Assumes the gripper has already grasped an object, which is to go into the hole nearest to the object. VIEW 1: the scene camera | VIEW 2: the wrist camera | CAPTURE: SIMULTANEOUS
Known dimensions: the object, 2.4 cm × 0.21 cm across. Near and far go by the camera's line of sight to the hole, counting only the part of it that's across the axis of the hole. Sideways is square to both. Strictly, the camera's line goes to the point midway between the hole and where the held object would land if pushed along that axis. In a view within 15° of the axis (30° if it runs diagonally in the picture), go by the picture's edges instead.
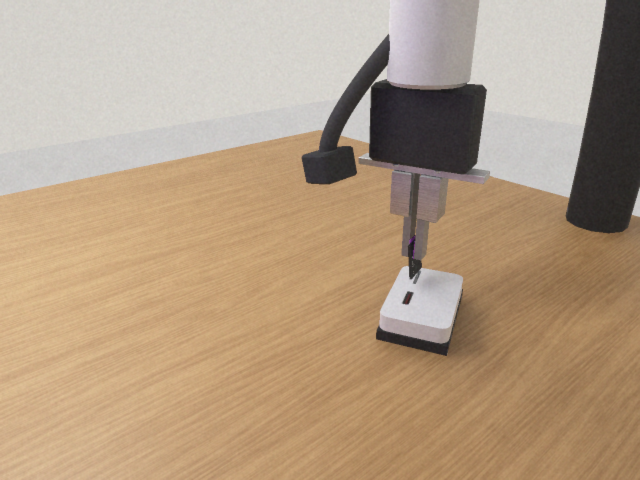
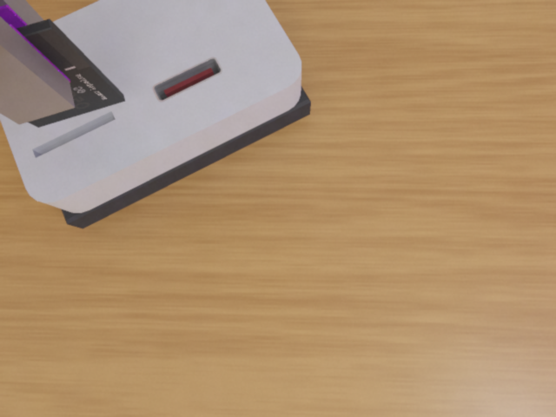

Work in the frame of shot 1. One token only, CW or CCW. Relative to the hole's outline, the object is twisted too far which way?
CW
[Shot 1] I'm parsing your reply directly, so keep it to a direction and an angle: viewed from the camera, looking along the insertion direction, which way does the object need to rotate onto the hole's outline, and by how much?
counterclockwise 10°
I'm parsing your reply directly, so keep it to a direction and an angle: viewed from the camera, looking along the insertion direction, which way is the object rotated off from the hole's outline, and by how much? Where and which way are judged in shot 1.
clockwise 10°
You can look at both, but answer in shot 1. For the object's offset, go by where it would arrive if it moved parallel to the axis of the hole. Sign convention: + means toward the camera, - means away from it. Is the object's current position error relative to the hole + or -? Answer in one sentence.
The error is +.
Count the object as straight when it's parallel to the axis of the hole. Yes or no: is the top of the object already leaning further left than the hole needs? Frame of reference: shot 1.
yes
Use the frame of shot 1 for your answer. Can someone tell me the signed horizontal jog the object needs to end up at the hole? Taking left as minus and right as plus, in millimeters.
+1 mm
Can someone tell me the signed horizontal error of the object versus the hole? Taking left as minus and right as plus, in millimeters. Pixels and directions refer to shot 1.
-1 mm
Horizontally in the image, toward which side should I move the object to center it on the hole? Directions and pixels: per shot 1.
The right.
